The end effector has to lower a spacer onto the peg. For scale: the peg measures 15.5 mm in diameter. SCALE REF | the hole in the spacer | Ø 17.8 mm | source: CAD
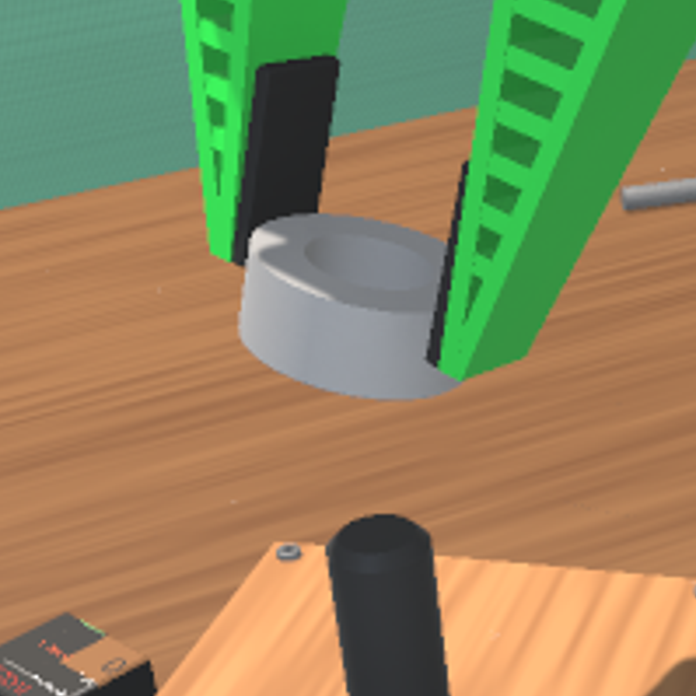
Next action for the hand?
Tilt the spacer's top 16 degrees left, pivoting on its bottom. Shift the spacer 3 mm toward the camera. Then guide it straight on.
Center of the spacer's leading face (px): [355, 347]
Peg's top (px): [377, 533]
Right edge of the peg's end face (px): [416, 528]
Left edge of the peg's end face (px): [337, 538]
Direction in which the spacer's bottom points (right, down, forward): [-0.22, 0.82, 0.53]
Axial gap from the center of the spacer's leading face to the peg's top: 28 mm
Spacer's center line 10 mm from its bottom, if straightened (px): [346, 279]
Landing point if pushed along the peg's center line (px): [379, 522]
